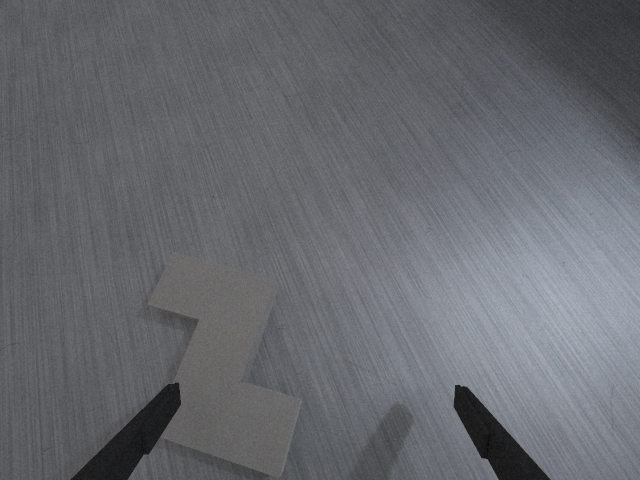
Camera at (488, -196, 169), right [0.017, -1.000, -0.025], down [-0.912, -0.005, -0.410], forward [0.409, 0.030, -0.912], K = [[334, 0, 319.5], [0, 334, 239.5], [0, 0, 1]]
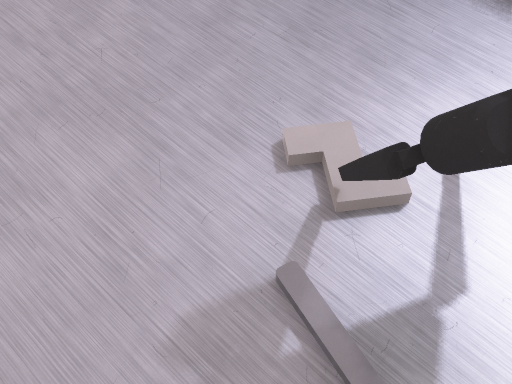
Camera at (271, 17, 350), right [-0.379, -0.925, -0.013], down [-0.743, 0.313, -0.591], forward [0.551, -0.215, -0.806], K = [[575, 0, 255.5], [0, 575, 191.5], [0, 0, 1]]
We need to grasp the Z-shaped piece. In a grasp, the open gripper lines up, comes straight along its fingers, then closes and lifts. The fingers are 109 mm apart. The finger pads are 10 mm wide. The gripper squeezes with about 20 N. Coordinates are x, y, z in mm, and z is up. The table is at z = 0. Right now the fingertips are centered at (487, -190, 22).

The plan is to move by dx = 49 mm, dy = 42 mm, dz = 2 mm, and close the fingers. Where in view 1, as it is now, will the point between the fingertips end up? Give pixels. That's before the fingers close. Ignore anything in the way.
(225, 273)

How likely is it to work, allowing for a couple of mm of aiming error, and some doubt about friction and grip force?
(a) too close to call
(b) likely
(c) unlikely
c

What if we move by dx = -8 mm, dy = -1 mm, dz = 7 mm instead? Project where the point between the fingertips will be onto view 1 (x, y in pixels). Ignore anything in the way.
(318, 417)

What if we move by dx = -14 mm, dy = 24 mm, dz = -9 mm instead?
(257, 430)

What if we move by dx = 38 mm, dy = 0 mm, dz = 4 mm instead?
(317, 297)
